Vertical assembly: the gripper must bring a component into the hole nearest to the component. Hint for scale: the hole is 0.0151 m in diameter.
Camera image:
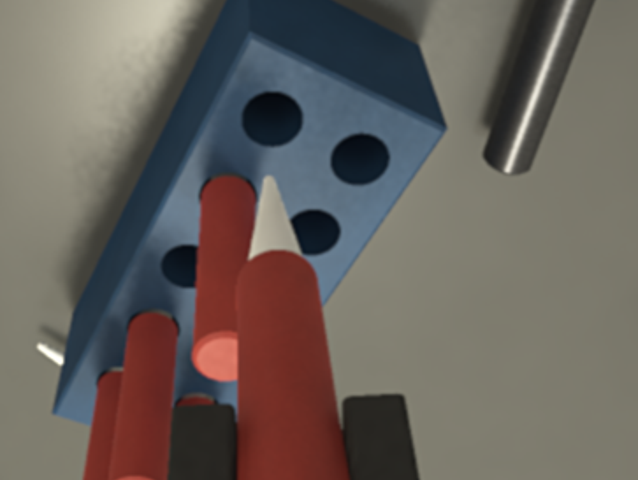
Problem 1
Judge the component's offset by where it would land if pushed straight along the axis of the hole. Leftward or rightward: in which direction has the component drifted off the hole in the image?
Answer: Leftward
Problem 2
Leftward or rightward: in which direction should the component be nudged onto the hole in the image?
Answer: Rightward
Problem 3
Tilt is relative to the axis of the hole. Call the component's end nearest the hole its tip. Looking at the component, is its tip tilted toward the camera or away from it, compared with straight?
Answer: away
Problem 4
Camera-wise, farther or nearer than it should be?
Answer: Nearer
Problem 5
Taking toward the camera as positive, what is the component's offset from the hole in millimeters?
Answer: 4 mm
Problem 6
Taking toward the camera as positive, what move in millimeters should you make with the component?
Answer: -4 mm
